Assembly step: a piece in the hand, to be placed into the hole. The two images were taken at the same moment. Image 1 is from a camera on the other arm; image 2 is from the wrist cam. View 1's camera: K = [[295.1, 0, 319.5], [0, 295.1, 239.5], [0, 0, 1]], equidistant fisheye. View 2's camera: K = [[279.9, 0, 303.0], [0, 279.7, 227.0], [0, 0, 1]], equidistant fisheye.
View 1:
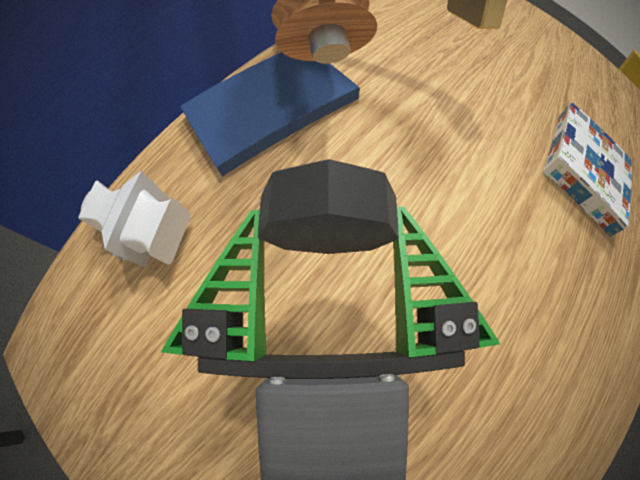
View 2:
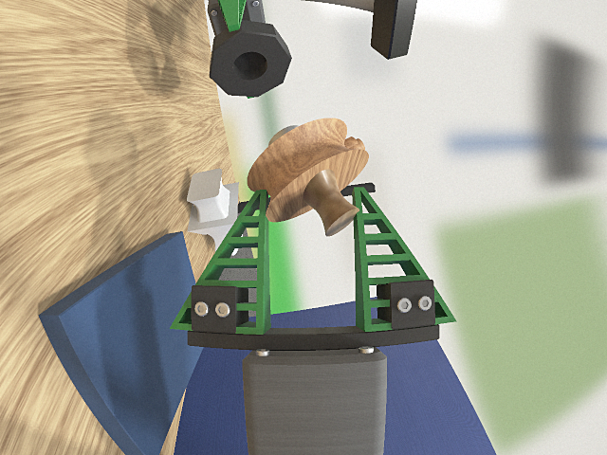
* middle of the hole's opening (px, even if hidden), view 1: (330, 192)
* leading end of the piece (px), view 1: (331, 54)
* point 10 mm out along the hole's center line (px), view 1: (330, 169)
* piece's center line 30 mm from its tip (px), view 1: (320, 9)
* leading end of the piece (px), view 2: (285, 138)
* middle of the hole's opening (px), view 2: (250, 66)
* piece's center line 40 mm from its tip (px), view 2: (334, 212)
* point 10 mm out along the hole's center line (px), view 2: (251, 74)
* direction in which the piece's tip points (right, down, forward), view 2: [-0.51, -0.83, 0.20]
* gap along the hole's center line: 69 mm
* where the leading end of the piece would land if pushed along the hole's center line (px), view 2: (267, 61)
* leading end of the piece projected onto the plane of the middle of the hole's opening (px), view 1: (332, 179)
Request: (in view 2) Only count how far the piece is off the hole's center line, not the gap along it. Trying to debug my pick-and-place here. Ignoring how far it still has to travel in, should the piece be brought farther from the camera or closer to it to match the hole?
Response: Farther
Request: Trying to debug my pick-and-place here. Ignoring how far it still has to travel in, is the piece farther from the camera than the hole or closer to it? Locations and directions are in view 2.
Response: Closer
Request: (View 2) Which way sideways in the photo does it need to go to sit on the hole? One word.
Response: left
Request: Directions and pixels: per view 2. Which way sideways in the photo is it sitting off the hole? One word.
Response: right
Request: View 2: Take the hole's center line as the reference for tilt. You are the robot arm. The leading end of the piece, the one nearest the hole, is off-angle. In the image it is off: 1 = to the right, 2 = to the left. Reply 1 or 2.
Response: 2
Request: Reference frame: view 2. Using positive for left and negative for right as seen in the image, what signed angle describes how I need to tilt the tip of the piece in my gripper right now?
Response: -19°
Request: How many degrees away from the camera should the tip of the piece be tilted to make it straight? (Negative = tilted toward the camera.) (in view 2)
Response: 11°
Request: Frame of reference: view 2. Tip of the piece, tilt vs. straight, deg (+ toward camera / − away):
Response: 11°
